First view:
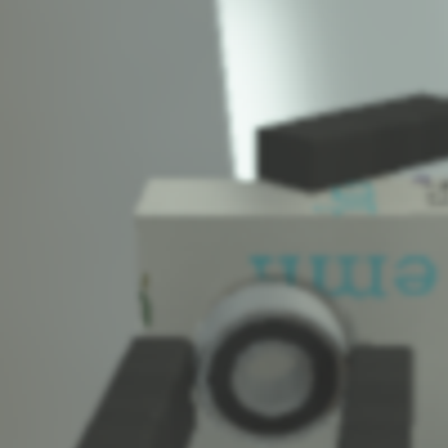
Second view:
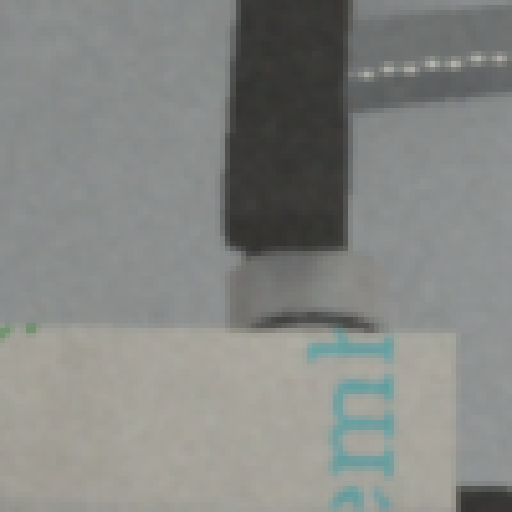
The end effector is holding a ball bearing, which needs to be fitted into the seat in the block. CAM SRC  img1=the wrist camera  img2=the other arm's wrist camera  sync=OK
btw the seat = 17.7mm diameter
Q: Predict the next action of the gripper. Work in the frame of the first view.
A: Swing the ball bearing's back end 4.7 degrees left and 2.5 degrees to the near side, pivoting on its leading end. Shift the ball bearing 1 mm right and 4 mm to the far side. Then guide it straight in.
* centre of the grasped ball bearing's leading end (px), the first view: (269, 353)
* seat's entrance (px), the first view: (276, 350)
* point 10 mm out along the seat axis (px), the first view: (275, 384)
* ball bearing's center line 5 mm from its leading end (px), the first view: (272, 372)
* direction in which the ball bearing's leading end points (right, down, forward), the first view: [-0.14, -0.31, 0.94]
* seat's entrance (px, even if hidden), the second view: (266, 430)
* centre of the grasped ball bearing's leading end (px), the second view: (309, 339)
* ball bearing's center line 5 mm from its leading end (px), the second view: (308, 293)
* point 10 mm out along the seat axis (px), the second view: (271, 338)
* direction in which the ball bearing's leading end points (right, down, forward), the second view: [0.03, 0.93, -0.37]
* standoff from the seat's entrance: 10 mm
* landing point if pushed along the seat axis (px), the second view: (306, 433)
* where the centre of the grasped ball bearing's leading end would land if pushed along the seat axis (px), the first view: (271, 320)
